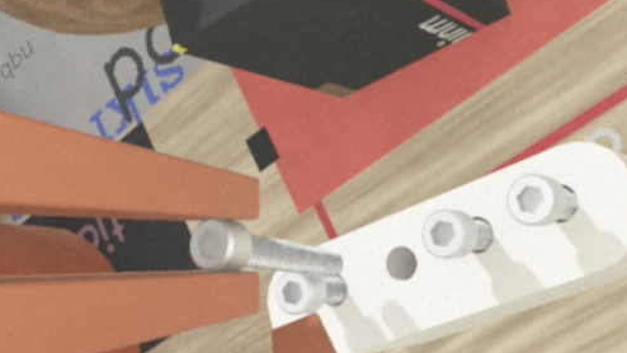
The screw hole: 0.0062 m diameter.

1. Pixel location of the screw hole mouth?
[401, 263]
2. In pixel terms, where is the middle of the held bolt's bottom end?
[332, 264]
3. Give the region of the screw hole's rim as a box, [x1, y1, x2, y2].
[385, 245, 417, 281]
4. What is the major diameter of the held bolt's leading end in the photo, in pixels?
28 px
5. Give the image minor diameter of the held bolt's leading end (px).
24 px
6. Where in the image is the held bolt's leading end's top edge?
[332, 250]
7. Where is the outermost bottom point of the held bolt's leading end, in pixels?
[331, 278]
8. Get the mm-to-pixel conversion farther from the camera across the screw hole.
5.1
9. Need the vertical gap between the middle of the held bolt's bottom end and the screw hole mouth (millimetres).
9.2 mm
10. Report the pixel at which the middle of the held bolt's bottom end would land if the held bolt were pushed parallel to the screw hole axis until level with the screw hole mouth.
[358, 263]
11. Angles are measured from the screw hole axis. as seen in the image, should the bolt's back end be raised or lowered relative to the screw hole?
it should be lowered.
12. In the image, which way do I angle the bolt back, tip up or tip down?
Tip up
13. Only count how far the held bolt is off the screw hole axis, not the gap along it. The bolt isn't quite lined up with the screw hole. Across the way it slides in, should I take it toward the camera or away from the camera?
toward
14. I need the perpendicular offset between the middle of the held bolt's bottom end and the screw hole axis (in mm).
8.6 mm
